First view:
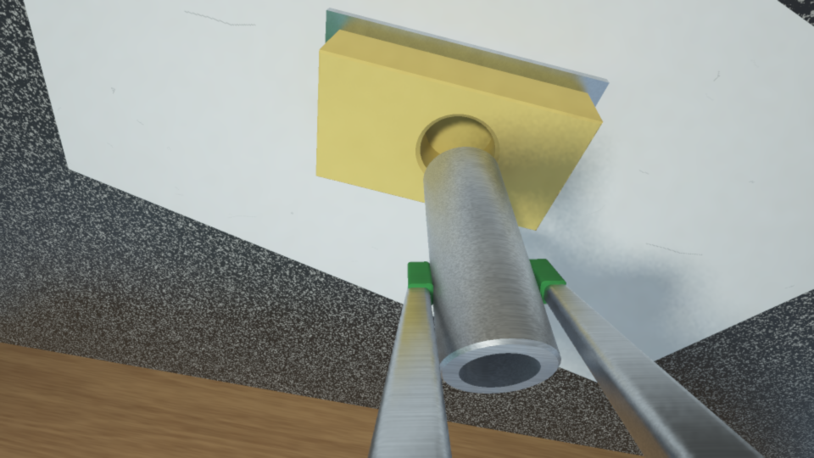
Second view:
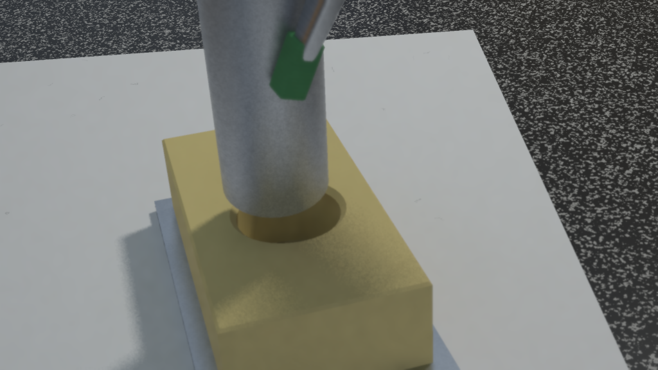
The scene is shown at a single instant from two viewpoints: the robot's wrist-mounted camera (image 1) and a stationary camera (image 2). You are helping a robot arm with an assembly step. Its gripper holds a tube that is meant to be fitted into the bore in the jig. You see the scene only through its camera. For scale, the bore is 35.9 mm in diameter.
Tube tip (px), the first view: (461, 179)
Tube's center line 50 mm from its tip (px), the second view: (264, 52)
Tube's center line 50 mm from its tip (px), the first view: (478, 264)
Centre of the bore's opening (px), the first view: (456, 153)
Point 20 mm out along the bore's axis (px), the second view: (283, 158)
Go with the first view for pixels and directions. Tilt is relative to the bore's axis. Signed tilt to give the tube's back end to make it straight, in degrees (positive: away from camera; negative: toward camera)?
-3°
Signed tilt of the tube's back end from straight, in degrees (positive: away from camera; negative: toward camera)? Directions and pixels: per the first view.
+3°
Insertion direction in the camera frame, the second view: [0.06, 0.85, 0.52]
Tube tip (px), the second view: (275, 181)
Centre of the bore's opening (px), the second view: (288, 209)
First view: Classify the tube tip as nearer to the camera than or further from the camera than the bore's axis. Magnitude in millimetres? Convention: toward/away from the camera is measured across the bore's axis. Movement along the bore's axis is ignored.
Further, 4.8 mm
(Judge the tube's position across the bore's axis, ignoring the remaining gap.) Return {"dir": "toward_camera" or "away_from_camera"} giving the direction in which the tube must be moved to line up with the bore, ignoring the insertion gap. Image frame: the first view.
{"dir": "toward_camera"}
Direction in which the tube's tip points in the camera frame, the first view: [-0.01, -0.72, 0.70]
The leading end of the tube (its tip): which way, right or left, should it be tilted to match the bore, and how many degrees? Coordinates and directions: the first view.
Right, 9°
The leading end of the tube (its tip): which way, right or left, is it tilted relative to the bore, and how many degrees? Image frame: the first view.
Left, 9°
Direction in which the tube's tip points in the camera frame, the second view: [0.03, 0.75, 0.66]
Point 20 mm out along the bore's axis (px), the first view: (454, 177)
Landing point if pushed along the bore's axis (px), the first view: (462, 162)
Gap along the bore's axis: 14.4 mm
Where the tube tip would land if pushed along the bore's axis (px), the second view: (279, 218)
